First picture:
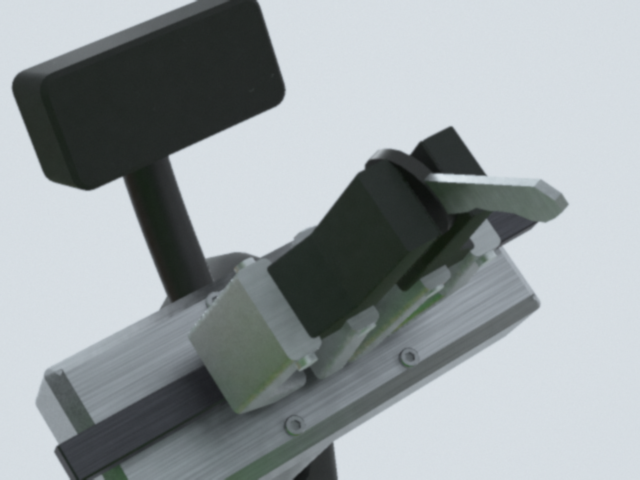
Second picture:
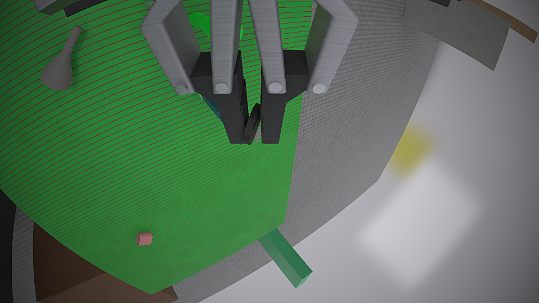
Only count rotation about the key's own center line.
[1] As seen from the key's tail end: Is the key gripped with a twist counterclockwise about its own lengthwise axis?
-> No

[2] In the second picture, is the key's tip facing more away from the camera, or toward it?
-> Away

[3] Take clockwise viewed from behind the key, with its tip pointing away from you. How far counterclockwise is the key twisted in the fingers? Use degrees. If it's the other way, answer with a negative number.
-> -18.4

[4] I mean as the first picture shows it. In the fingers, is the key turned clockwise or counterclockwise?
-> Counterclockwise
